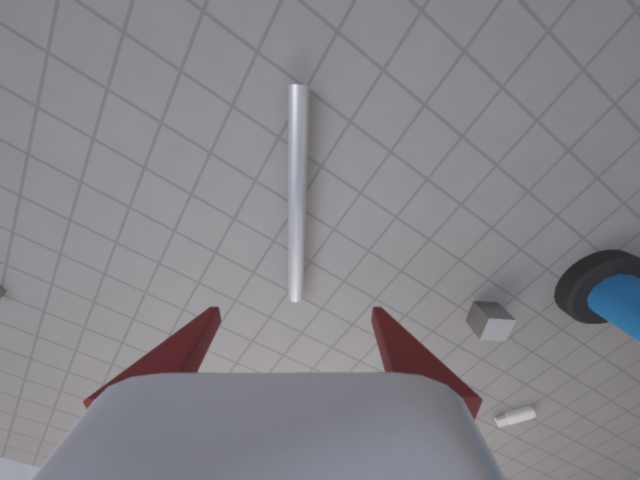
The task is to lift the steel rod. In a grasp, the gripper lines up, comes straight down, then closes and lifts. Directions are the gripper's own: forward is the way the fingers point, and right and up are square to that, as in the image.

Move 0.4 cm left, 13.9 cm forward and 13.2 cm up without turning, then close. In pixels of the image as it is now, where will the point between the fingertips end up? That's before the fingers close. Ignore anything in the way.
(299, 64)

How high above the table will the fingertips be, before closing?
0.6 cm

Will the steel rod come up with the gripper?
No

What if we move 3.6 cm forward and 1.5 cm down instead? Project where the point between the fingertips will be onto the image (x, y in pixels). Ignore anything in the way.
(300, 294)

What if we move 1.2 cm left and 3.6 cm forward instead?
(282, 276)

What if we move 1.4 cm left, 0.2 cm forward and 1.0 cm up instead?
(267, 294)

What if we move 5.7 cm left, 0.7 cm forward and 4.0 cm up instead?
(172, 236)

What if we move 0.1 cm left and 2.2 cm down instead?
(296, 346)

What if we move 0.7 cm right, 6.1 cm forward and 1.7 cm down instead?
(312, 277)

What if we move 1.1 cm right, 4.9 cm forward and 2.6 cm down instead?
(316, 297)
